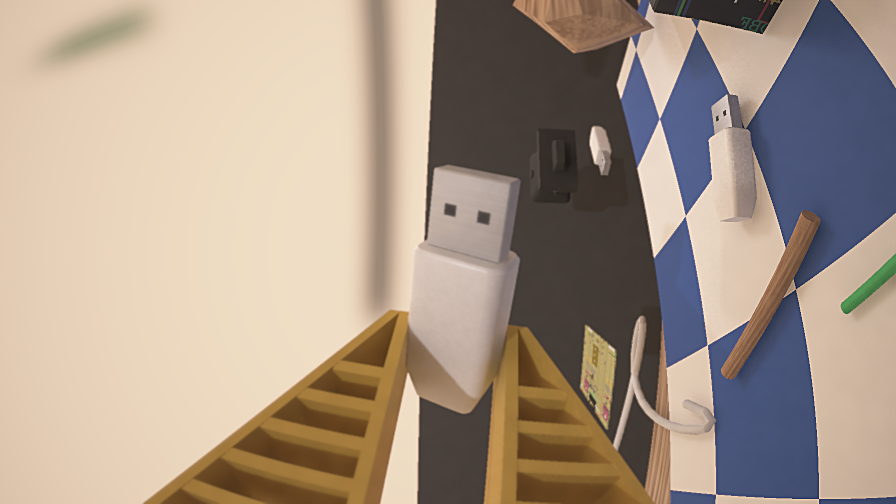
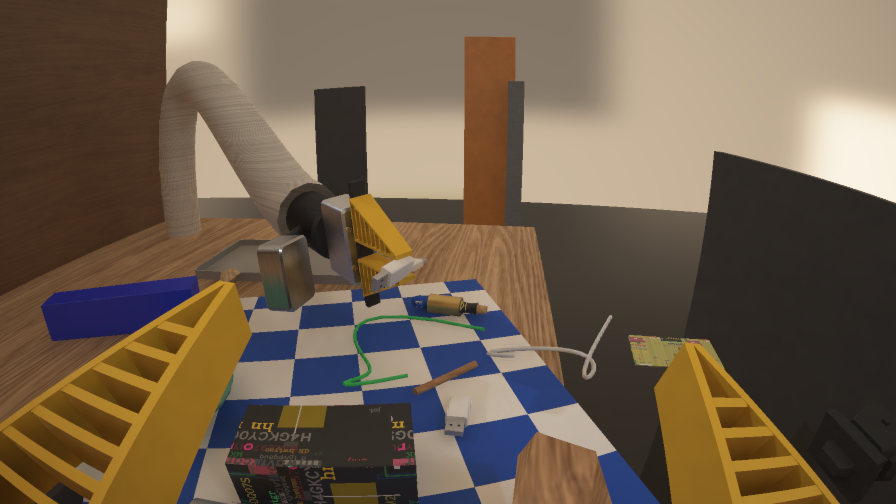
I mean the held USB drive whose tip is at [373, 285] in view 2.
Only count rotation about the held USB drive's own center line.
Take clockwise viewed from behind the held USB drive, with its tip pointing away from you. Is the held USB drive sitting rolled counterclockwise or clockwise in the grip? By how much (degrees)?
Counterclockwise, 21°
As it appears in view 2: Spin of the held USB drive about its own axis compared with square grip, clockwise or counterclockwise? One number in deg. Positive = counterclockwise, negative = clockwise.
-21
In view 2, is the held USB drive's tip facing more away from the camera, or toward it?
Toward
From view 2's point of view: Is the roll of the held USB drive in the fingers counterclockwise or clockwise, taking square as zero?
Clockwise
